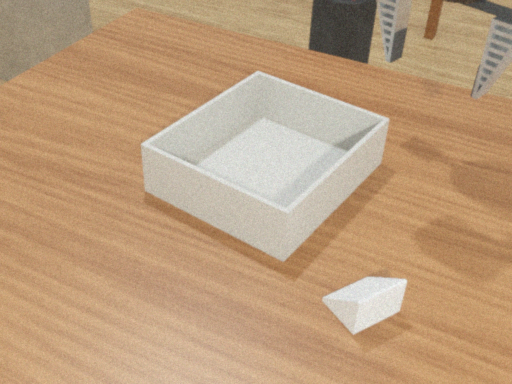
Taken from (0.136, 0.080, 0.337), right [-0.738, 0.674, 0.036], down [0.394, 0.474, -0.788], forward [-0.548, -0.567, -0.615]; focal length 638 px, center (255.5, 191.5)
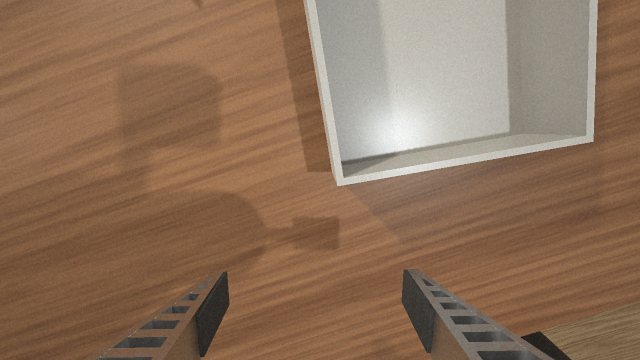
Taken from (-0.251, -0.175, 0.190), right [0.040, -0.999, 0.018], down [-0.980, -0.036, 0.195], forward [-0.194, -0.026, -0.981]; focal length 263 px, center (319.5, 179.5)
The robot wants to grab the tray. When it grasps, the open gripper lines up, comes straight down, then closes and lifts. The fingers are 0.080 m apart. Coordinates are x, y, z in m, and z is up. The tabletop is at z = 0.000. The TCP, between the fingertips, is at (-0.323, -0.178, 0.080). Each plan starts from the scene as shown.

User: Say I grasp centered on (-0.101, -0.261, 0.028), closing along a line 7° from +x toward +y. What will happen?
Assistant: It's held firmly, and lifts cleanly.

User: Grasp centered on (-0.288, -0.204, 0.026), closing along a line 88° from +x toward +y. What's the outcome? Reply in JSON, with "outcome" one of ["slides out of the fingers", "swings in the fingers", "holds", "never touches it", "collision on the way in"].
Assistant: {"outcome": "slides out of the fingers"}

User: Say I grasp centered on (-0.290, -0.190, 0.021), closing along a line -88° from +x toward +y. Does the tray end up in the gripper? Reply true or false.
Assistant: false
